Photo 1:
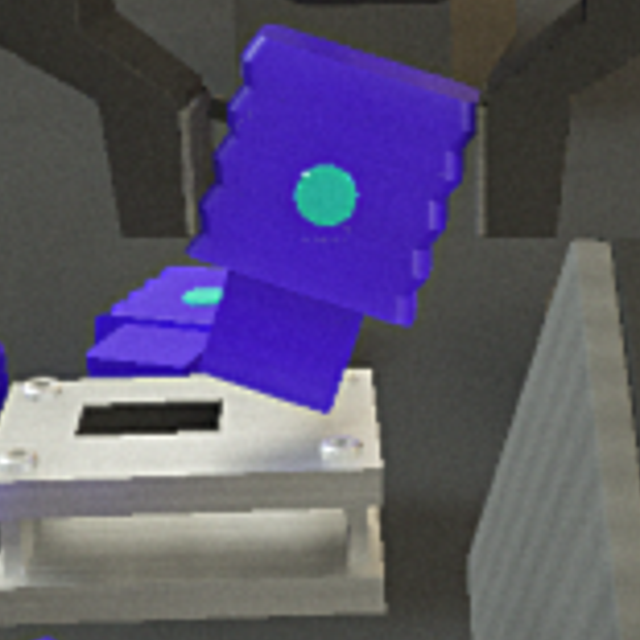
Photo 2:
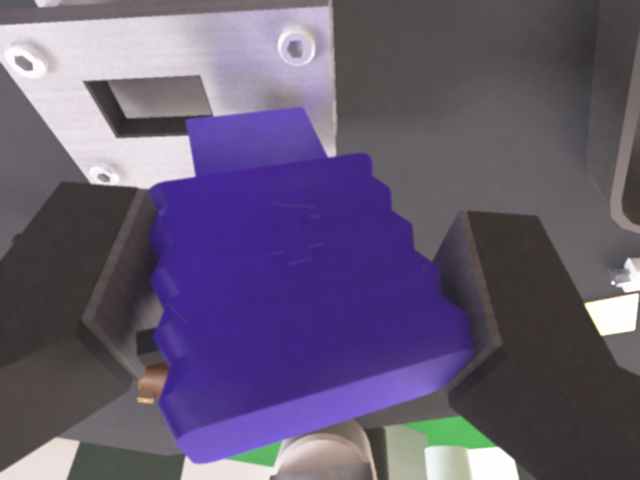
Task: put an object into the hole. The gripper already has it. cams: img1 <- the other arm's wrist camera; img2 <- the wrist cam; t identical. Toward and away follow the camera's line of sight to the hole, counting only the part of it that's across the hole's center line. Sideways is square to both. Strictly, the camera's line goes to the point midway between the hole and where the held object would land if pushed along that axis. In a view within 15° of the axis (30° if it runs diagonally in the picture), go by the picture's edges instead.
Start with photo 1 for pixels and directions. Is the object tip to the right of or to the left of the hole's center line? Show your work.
Tip at (269, 382), hole at (150, 417)
Gap along the axis ≈ 6.3 mm
Pushed straight in, it lands at (270, 420)
Its miss has a component of 120.4 px to the right
Scale that way ≈ 6.56 px/mm
Offset = 120.4 / 6.56 = 18.4 mm
Answer: Right
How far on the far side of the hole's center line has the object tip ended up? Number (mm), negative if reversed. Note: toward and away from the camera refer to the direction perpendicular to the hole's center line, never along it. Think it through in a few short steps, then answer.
Photo 1: tip at (269, 382), hole at (150, 417)
Photo 2: tip at (248, 138), hole at (154, 109)
Let g be the gap along the axis, d the offset away from photo 1's camera, and s the offset to the right in photo 1
s ≈ 18.3 mm
In photo 1 it looks 3.9 mm out along the axis: 0.92 g + 0.39 d - 0.01 s = 3.9
In photo 2 it looks -3.1 mm out along the axis: 0.66 g - 0.54 d - 0.52 s = -3.1
Solving: g = 6.2 mm, d = -4.3 mm
Answer: -4.3
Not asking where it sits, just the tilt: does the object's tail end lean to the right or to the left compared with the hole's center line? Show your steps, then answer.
Tip at (269, 382)
50 mm back along its center line: (369, 65)
If it were straight, that would be at (253, 52)
The difference has a component of 116.0 px to the right
At about 7.15 px/mm, that's 116.0 / 7.15 = 16.2 mm
Its tail end leans asin(16.2 / 50) = 19° that way, so its tip points to the left
Answer: Right
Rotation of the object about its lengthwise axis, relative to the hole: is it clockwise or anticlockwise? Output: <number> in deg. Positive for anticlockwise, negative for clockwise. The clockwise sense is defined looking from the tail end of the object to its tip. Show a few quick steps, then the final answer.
Across its tip, its midline runs from (207, 362) to (330, 402)
Matched to the hole, that would run from (206, 365) to (331, 399)
So it's rolled about 8° clockwise
Answer: -8
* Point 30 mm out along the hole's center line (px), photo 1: (135, 231)
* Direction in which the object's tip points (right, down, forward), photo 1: [-0.28, 0.89, 0.35]
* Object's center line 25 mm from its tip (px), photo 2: (280, 237)
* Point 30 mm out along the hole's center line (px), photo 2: (99, 231)
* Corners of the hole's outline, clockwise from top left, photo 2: (86, 83), (198, 77), (216, 132), (117, 136)
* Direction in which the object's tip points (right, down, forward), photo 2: [-0.30, -0.74, 0.60]
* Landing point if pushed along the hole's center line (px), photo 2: (252, 118)
